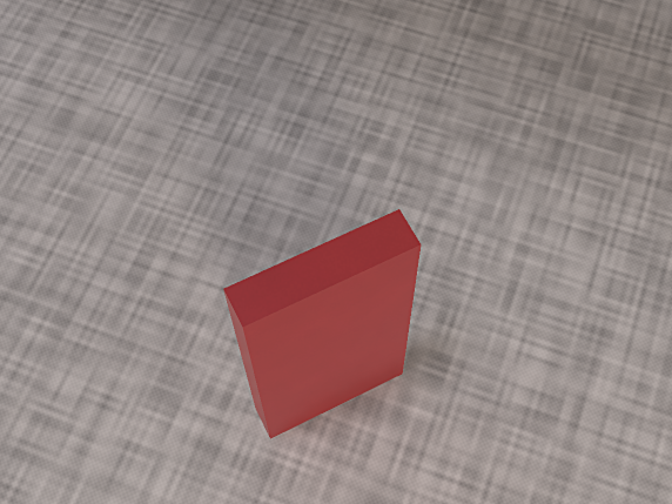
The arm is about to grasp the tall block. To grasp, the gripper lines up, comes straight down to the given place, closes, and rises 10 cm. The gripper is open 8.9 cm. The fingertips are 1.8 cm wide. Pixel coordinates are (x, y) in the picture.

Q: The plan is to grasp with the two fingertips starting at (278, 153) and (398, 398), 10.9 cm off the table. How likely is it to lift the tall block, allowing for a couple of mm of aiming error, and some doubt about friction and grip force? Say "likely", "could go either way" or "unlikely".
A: likely
